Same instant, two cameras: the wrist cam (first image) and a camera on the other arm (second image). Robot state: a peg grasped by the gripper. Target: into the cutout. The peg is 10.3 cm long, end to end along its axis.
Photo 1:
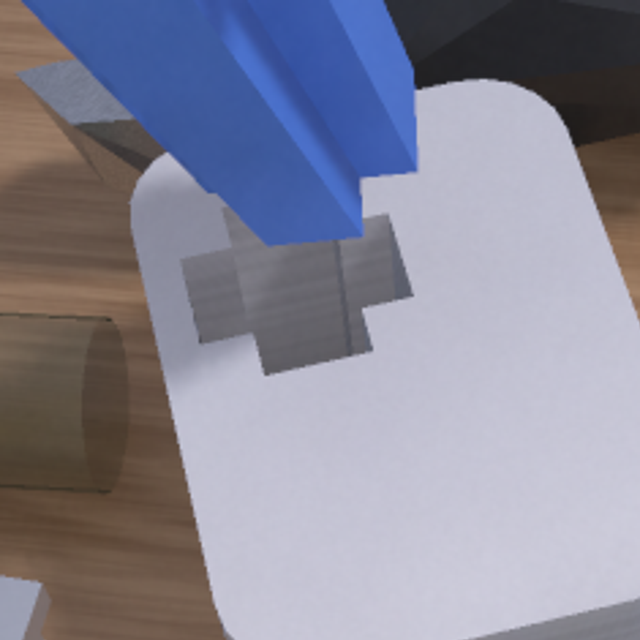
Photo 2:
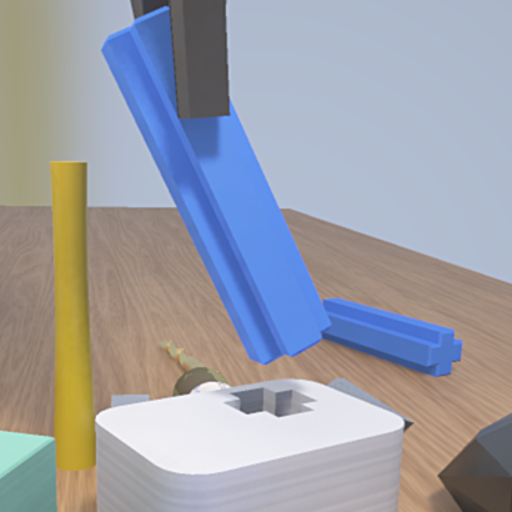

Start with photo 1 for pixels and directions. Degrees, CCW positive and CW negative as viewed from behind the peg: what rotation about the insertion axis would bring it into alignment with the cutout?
14°
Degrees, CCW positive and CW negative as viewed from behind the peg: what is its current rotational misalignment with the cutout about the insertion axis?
-14°
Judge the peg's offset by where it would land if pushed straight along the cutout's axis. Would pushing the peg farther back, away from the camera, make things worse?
Yes
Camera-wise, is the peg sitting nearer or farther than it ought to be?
farther
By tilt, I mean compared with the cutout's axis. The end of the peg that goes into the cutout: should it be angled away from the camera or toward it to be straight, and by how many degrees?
Toward the camera, 24°
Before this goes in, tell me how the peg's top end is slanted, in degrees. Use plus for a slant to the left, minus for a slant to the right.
+11°
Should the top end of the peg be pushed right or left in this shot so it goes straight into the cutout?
Right.
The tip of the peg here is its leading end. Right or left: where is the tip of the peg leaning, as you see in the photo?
right
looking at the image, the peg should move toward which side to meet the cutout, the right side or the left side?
the left side
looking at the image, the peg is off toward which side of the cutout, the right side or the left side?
the right side
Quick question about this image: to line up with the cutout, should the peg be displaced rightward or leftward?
It should be displaced leftward.
